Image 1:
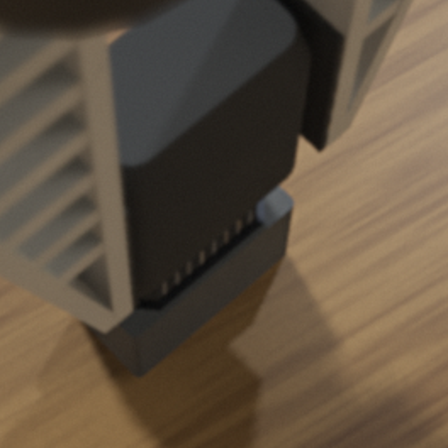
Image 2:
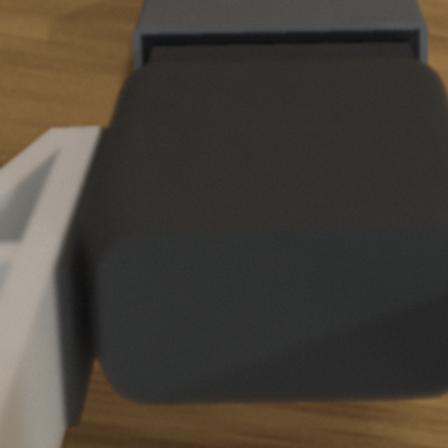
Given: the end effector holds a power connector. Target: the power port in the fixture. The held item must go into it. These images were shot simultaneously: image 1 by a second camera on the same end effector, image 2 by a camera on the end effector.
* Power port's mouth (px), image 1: (181, 234)
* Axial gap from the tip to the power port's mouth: 0.2 mm
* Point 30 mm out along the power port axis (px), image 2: (285, 242)
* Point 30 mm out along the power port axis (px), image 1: (179, 115)
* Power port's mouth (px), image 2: (281, 91)
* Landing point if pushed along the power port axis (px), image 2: (282, 91)
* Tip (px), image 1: (181, 233)
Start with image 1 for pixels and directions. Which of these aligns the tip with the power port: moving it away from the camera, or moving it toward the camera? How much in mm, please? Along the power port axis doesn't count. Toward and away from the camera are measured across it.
0.0 mm
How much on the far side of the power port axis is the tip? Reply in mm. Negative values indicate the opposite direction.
0.0
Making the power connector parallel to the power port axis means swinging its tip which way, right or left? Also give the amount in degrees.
0°
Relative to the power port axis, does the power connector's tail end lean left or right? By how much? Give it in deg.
0°
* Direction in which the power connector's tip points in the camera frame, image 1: [0.00, 0.32, 0.95]
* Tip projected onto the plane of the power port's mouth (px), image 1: (181, 234)
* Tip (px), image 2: (282, 91)
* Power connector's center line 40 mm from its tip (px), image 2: (286, 316)
